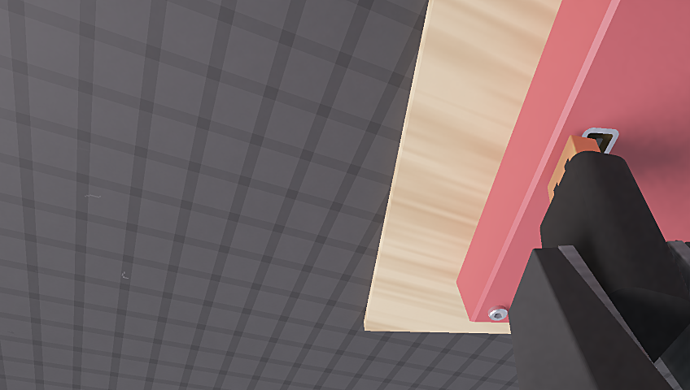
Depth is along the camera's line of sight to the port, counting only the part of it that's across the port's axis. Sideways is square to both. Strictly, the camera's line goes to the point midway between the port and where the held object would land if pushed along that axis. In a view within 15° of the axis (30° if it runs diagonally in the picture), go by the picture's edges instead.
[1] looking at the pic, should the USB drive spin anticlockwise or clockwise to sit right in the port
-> clockwise
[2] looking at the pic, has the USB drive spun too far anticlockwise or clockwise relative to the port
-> anticlockwise
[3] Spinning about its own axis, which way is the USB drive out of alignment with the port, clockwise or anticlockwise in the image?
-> It's out anticlockwise.
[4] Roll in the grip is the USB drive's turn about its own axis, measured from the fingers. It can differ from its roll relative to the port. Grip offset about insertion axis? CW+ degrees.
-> +5°
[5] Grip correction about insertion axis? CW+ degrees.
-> -5°
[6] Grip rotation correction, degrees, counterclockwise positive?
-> +5°
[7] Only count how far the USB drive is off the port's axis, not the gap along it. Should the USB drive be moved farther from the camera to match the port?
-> Yes
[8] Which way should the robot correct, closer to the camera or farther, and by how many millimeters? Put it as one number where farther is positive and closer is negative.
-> +4.0 mm
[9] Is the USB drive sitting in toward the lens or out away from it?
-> in
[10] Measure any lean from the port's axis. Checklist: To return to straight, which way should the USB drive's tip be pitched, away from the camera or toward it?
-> The tip should be pitched 17° toward the camera.
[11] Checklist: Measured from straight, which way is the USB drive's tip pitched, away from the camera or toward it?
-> The tip is pitched 17° away from the camera.
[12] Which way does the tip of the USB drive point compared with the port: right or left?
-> Right
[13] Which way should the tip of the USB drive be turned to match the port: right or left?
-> Left
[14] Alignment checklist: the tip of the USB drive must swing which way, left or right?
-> left
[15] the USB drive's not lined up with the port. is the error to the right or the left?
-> to the left
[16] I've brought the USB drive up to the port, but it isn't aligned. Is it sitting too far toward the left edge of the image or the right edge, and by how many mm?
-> The left edge, 2.4 mm
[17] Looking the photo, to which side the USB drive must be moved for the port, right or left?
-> Right
